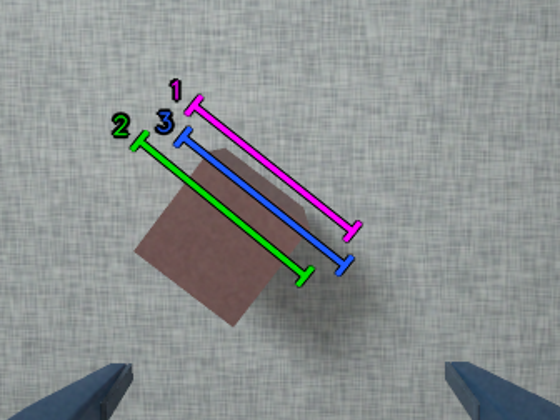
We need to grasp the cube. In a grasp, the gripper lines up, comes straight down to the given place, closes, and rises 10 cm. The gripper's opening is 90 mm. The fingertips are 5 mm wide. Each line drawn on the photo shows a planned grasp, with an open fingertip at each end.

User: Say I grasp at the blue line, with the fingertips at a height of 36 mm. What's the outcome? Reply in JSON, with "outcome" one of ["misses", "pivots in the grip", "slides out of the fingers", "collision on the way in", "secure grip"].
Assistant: {"outcome": "secure grip"}
